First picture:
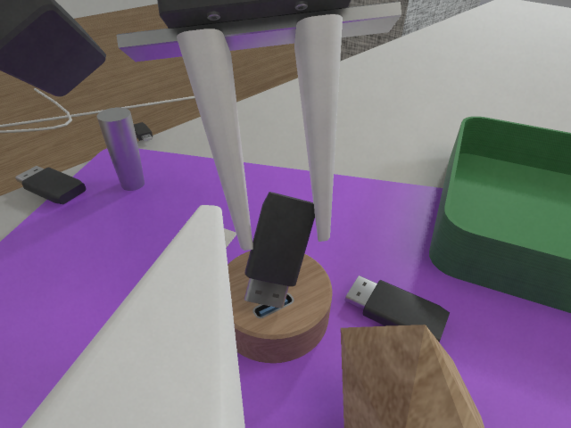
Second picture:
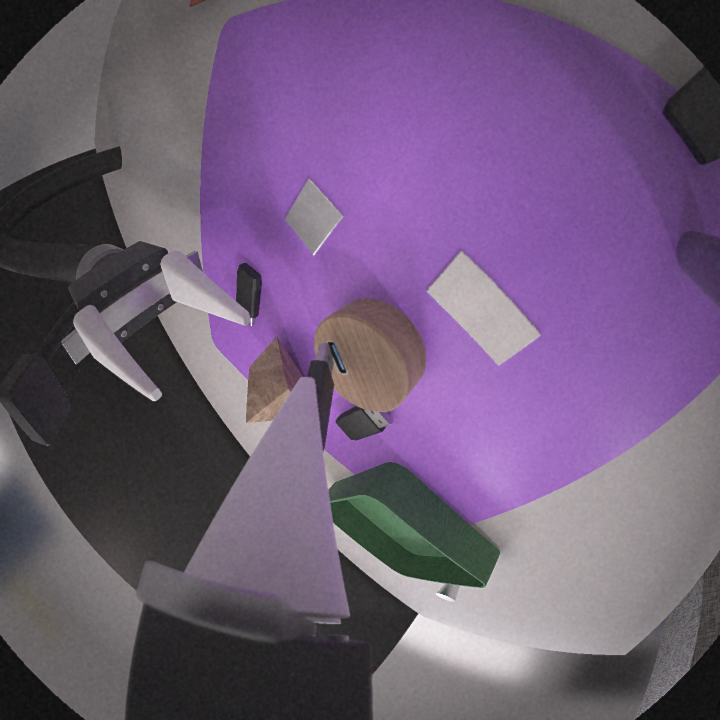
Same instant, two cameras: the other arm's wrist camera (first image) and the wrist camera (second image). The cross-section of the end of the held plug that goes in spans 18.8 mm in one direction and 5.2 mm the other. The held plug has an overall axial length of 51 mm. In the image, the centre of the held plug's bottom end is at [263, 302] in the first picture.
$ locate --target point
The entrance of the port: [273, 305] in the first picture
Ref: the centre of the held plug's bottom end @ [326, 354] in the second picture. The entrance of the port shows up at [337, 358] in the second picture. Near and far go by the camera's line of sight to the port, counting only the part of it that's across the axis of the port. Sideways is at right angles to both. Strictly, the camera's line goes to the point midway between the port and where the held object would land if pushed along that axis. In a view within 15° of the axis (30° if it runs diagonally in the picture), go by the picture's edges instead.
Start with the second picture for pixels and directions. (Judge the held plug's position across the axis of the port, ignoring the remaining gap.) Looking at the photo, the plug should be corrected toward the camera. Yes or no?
No
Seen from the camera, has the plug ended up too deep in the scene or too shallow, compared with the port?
Too shallow
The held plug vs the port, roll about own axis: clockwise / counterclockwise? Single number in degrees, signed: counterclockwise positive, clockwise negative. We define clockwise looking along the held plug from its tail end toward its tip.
-27
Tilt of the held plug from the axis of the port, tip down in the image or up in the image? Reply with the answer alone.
up
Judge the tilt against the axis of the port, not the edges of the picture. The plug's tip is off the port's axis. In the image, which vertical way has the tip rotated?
Up
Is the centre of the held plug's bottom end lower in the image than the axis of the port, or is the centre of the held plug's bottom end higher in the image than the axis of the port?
higher
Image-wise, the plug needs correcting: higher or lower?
Lower
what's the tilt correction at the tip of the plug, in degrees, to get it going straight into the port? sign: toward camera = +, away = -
+6°
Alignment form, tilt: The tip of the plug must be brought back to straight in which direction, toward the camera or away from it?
The tip must be brought back 6° toward the camera.
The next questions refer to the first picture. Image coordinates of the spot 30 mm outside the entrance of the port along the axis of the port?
[273, 262]
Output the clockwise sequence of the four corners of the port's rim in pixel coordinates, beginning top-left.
[253, 309], [287, 293], [293, 301], [259, 318]
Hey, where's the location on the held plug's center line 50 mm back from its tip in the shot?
[291, 200]
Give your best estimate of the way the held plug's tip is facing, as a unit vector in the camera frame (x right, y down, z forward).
[-0.26, 0.96, 0.14]
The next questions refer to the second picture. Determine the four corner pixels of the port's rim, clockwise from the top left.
[326, 342], [333, 341], [347, 373], [340, 373]
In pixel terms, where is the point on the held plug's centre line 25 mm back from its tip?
[318, 397]
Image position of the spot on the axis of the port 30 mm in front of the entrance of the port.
[297, 390]
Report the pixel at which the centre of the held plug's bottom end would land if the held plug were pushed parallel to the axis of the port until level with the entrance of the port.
[333, 349]
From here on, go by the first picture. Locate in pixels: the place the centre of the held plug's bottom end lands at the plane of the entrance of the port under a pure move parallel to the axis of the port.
[263, 309]
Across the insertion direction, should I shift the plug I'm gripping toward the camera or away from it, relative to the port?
I should shift it away from the camera.
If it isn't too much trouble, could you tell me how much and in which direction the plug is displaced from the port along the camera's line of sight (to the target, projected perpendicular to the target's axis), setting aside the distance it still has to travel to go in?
3 mm toward the camera
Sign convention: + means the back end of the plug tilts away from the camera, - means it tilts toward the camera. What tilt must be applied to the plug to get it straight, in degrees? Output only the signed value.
-31
